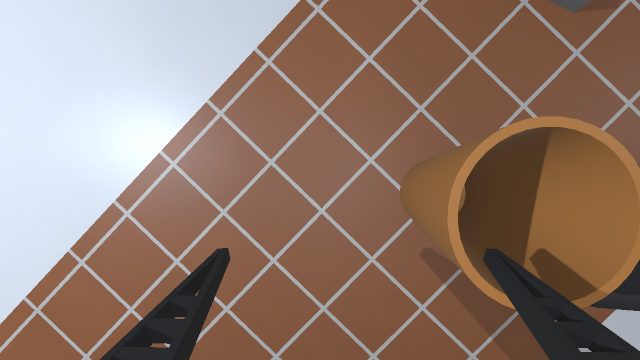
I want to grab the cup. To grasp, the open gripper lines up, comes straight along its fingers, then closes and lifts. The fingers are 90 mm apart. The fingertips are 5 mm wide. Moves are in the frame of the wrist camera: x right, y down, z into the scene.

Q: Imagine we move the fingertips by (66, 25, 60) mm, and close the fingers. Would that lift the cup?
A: No.

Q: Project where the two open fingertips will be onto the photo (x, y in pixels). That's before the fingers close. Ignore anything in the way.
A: (378, 268) and (537, 269)

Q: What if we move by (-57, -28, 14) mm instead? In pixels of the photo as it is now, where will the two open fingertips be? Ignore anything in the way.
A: (99, 175) and (320, 174)

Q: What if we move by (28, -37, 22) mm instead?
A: (308, 156) and (517, 155)

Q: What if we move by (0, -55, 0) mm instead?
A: (229, 98) and (484, 95)

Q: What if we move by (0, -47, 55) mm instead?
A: (261, 142) and (424, 140)
